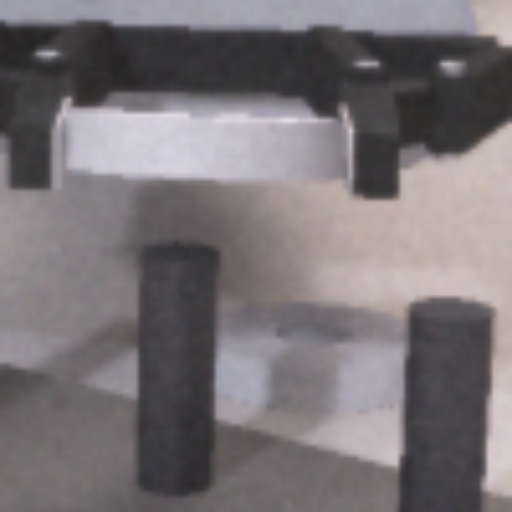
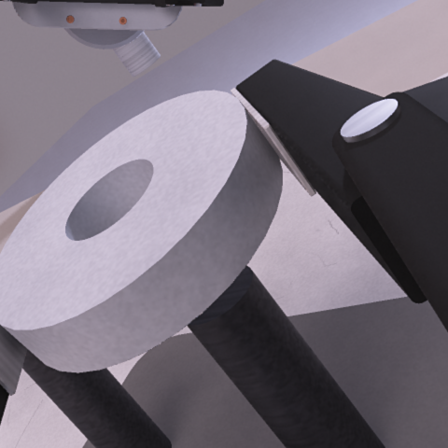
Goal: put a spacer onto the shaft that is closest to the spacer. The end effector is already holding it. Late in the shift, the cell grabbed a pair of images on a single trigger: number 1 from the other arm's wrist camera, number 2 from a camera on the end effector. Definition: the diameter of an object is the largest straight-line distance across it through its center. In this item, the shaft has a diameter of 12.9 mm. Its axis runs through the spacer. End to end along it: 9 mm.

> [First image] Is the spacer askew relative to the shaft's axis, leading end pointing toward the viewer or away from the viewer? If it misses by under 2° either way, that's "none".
toward
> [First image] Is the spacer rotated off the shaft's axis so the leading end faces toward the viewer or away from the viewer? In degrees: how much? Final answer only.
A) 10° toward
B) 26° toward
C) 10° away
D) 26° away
A
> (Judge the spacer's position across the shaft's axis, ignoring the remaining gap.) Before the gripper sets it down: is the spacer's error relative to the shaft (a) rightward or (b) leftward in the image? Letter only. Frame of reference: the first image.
a
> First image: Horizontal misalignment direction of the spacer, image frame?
right
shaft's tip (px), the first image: (179, 251)
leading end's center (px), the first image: (202, 173)
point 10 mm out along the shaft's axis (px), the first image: (181, 191)
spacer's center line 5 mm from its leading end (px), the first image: (204, 142)
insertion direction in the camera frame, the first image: [-0.03, 0.97, 0.25]
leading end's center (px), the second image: (146, 241)
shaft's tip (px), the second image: (216, 293)
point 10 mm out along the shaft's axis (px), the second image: (177, 244)
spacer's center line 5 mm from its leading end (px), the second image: (126, 218)
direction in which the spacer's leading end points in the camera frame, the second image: [0.60, 0.69, 0.40]
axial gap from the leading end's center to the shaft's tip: 13.0 mm
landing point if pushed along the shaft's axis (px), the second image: (197, 305)
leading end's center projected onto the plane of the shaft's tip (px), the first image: (200, 252)
